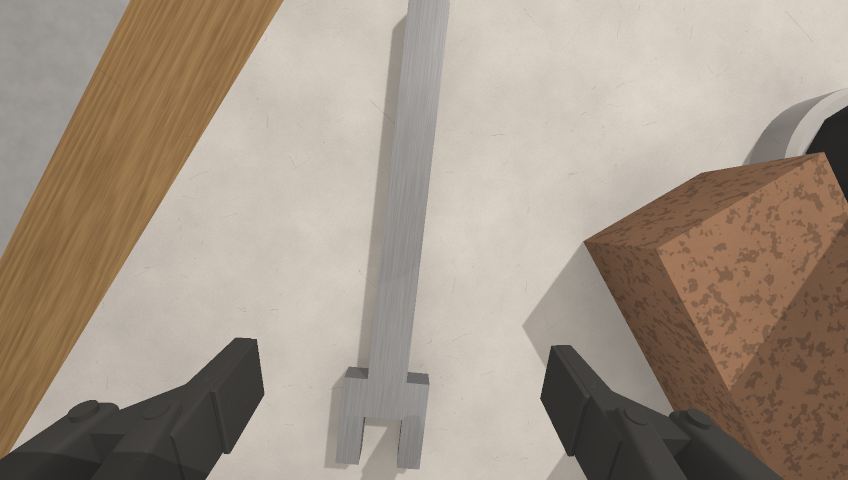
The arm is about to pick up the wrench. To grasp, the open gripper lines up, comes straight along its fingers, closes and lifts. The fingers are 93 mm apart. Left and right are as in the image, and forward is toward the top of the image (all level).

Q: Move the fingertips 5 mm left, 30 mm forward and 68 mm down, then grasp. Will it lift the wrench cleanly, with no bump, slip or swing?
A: Yes.
